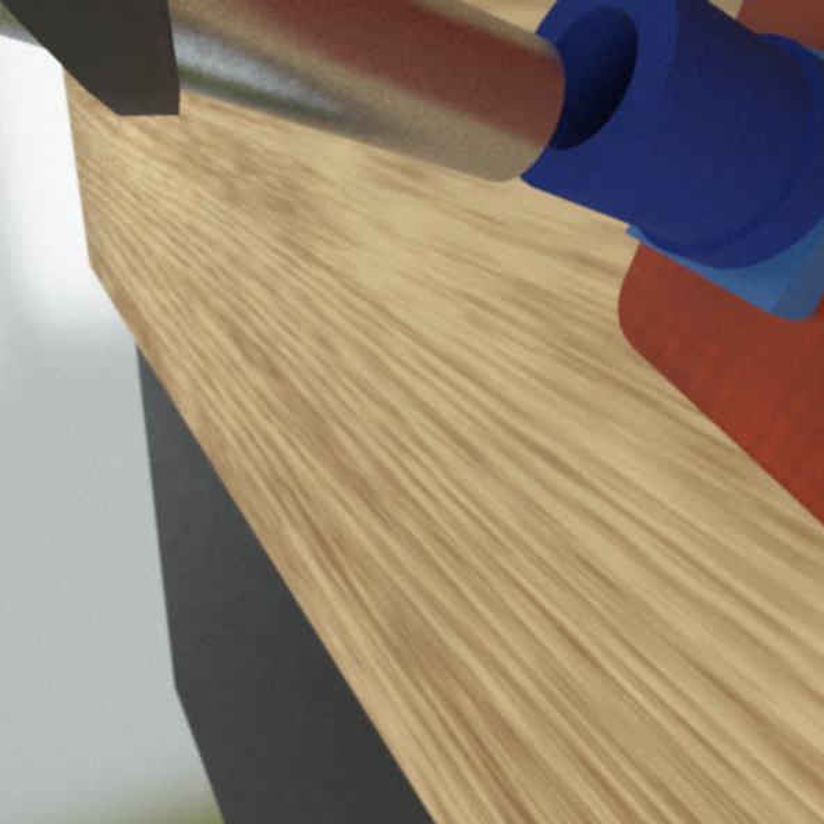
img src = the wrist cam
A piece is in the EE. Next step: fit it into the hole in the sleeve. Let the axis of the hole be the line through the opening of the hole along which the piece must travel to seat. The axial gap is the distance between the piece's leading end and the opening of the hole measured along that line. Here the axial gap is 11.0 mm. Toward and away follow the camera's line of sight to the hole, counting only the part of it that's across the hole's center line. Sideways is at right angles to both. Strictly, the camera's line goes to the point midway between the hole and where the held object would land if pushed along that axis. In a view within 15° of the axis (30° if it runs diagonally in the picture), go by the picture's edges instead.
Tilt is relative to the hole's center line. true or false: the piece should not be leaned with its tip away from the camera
true
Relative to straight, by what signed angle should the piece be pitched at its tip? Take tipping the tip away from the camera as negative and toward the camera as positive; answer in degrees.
+3°
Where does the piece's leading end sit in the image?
(512, 111)
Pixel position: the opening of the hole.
(581, 79)
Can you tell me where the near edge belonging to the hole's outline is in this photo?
(623, 98)
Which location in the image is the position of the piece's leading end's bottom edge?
(483, 178)
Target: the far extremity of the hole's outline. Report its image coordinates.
(544, 63)
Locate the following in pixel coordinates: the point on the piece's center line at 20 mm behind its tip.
(398, 68)
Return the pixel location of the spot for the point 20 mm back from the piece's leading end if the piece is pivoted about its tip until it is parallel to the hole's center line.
(397, 60)
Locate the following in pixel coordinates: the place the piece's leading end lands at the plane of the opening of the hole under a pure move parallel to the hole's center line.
(566, 135)
